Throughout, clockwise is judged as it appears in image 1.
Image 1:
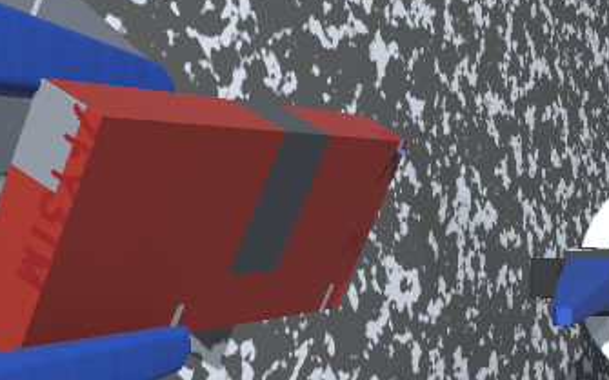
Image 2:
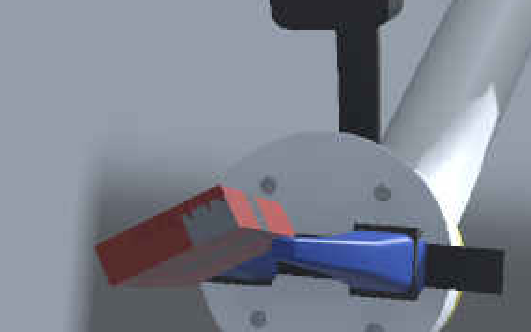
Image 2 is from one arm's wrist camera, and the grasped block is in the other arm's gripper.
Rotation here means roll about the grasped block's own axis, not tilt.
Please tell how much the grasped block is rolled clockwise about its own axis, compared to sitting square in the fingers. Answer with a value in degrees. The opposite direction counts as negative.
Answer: 29
